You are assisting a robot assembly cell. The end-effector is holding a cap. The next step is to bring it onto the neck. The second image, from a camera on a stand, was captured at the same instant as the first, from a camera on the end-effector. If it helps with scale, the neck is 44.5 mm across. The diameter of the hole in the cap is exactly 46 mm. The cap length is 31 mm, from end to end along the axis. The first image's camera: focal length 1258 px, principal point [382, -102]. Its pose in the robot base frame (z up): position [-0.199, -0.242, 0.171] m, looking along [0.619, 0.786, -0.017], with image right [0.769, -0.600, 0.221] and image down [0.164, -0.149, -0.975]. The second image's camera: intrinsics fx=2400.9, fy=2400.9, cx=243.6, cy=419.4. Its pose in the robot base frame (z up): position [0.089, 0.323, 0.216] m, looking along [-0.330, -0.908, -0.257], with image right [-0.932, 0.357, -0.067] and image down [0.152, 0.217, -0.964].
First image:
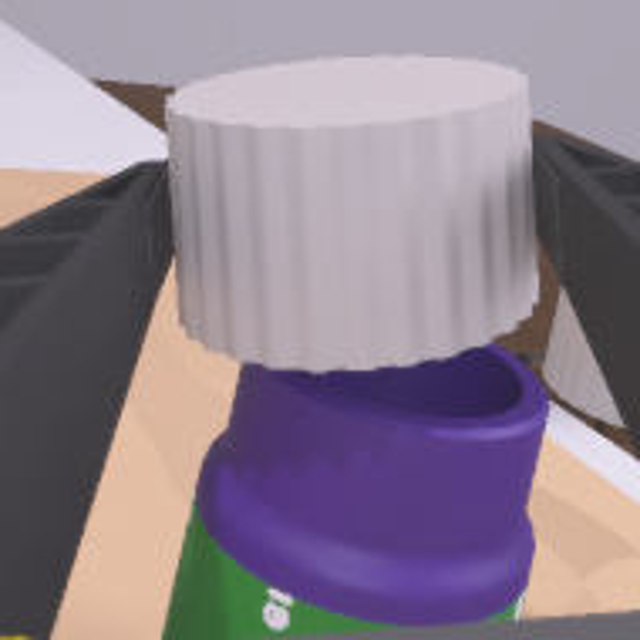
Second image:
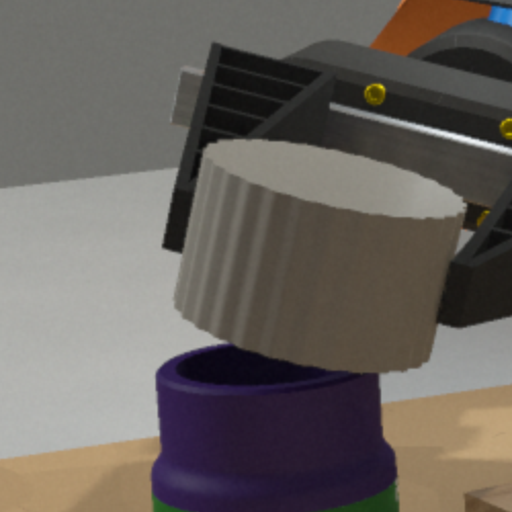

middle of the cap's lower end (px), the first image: [359, 297]
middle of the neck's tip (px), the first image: [400, 357]
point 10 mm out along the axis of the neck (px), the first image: [415, 290]
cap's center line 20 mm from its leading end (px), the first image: [351, 160]
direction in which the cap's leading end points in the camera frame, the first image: [0.05, 1.00, 0.04]
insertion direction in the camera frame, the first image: [-0.22, 0.98, 0.02]
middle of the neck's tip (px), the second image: [266, 362]
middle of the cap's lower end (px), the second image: [302, 327]
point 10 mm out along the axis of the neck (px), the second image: [263, 313]
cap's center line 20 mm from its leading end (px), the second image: [323, 229]
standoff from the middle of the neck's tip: 7.3 mm
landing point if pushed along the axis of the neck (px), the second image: [304, 362]
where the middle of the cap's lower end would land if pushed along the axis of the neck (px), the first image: [348, 345]

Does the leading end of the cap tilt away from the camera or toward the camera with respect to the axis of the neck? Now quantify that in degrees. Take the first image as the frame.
3° away

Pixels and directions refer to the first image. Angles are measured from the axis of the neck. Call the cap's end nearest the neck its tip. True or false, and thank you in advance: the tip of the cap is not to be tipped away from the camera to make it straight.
True

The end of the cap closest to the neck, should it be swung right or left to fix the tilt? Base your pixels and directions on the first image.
It should be swung left.

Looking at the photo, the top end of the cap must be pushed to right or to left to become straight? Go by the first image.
right

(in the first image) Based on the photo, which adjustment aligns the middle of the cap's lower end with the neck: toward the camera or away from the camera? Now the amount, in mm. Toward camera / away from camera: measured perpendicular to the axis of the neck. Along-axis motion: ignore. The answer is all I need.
0.6 mm away

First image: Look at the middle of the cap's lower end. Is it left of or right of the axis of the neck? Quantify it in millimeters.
7.7 mm left

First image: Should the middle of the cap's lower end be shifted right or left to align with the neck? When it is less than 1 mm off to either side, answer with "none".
right
